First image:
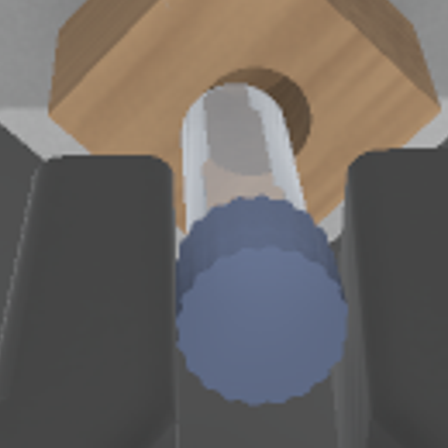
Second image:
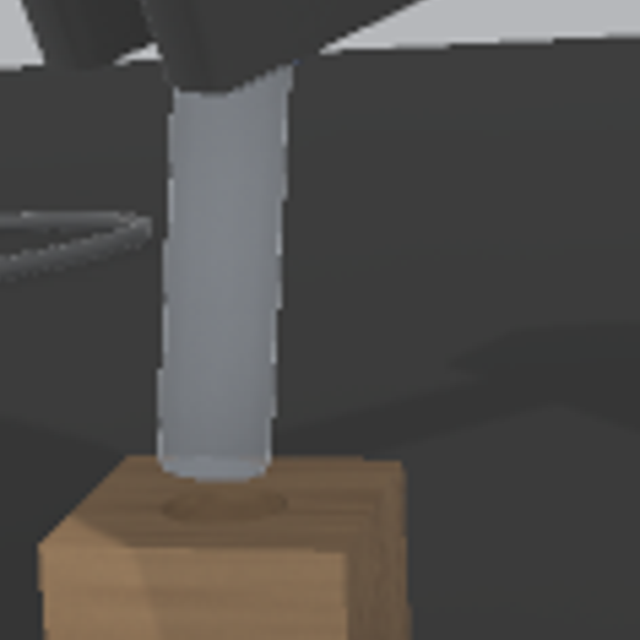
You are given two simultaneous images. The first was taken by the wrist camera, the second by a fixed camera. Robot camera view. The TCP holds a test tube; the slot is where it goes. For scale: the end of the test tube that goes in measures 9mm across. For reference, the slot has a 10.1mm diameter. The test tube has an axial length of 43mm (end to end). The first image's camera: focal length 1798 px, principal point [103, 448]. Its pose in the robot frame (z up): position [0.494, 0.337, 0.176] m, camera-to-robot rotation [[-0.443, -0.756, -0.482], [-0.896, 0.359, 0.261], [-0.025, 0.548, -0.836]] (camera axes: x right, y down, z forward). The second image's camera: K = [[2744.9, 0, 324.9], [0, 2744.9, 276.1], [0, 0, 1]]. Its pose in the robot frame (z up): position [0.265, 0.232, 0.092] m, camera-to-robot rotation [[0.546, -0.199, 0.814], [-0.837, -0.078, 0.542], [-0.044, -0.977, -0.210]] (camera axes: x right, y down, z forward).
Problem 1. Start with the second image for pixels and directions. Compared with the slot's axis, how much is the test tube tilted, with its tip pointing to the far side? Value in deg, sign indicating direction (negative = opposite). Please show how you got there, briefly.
If it were straight, the test tube would be seen about 74° from end-on
It's seen about 77° from end-on
Its rear end leans 77 - 74 = 3° to the far side, so its tip points to the near side
So: -3
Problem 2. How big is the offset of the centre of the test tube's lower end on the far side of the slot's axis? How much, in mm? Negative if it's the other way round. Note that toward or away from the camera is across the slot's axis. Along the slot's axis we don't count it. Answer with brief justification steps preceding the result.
The second image: tip at [213, 468], slot at [223, 505]
The first image: tip at [233, 132], slot at [253, 122]
Let g be the gap along the axis, d the offset away from the second image's camera, and s the offset to the right in the second image
s ≈ -0.7 mm
In the second image it looks 3.0 mm out along the axis: 0.96 g + 0.29 d = 3.0
In the first image it looks -1.8 mm across the axis (right is positive): -0.81 d + 0.59 s = -1.8
Solving: g = 2.6 mm, d = 1.7 mm
So: +1.7
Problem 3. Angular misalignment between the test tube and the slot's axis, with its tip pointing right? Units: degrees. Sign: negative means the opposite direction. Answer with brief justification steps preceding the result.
Tip at [213, 468]
20 mm back along its center line: [224, 220]
If it were straight, that would be at [200, 222]
The difference has a component of 25.0 px right
At about 12.77 px/mm, that's 25.0 / 12.77 = 2.0 mm
Its rear end leans asin(2.0 / 20) = 6° that way, so its tip points left
So: -6
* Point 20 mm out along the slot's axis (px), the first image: [264, 224]
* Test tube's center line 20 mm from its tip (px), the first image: [245, 210]
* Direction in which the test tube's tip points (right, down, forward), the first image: [0.02, -0.45, 0.89]
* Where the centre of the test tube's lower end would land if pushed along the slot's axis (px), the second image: [215, 499]
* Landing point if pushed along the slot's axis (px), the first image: [232, 120]
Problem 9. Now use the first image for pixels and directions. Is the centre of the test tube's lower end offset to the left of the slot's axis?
Yes
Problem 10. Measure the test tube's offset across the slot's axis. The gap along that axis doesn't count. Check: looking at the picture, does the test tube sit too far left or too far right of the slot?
Too far left
